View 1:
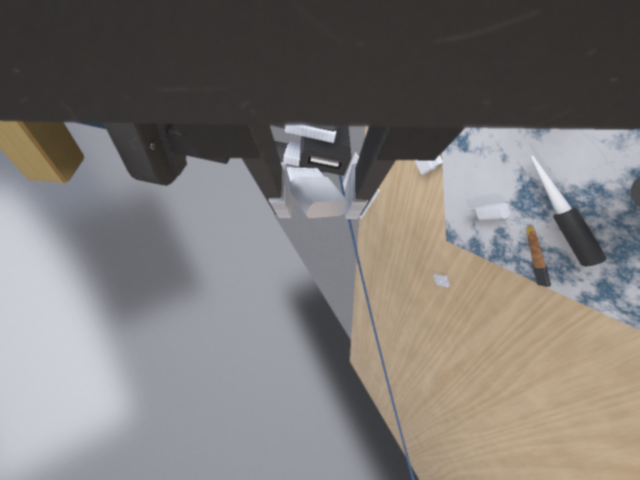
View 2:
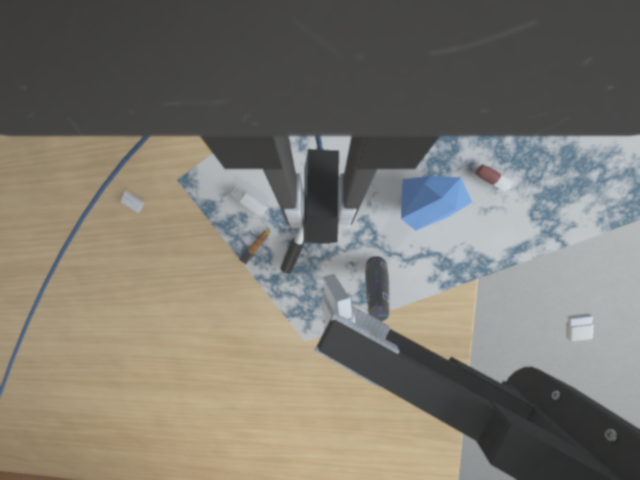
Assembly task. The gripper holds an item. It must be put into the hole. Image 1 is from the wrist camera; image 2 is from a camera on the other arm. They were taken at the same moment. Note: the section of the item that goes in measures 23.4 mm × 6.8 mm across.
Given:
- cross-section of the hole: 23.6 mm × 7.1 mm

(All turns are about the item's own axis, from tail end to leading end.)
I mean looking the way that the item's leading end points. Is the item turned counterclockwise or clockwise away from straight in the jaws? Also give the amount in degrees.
21 degrees clockwise
